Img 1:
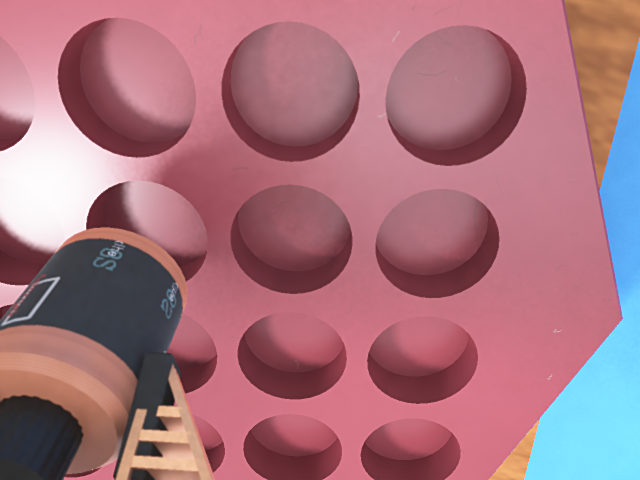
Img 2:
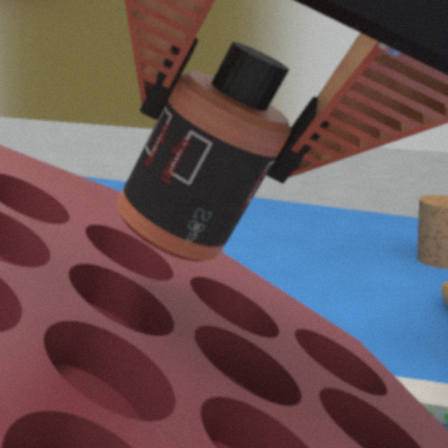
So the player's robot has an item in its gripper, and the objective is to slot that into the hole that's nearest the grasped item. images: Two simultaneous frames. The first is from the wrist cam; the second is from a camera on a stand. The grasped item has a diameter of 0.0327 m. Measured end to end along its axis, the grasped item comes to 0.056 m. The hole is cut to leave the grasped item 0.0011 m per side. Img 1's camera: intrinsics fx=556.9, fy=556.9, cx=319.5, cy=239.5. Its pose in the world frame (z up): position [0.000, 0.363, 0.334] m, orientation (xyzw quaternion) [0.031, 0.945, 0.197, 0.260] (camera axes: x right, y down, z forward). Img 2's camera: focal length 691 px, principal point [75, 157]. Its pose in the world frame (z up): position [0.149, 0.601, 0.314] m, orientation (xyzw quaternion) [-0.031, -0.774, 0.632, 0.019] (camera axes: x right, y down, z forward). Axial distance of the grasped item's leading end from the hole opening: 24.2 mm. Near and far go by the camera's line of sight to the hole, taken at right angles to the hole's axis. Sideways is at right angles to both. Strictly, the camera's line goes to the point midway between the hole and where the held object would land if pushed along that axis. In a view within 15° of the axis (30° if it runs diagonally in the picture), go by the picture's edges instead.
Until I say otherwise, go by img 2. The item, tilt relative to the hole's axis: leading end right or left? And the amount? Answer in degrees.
1 degree right

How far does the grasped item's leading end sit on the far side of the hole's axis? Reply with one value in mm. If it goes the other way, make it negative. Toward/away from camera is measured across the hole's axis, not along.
0.9

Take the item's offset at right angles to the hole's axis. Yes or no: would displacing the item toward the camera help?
Yes

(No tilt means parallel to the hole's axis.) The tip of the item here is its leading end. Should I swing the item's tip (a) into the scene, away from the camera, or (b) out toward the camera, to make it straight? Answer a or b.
b

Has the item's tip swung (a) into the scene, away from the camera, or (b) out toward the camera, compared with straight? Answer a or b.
a
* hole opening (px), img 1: [147, 237]
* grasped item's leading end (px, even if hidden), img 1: [123, 279]
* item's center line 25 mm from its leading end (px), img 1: [81, 351]
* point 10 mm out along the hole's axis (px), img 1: [135, 254]
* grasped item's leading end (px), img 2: [165, 230]
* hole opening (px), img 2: [121, 297]
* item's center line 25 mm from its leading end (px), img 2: [205, 156]
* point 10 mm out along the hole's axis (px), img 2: [137, 269]
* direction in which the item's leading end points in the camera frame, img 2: [-0.40, 0.85, 0.34]
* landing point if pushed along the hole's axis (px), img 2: [127, 299]
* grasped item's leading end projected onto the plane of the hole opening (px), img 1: [153, 236]

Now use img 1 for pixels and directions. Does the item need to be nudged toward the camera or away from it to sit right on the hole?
Away from it

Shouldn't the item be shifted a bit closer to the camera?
No
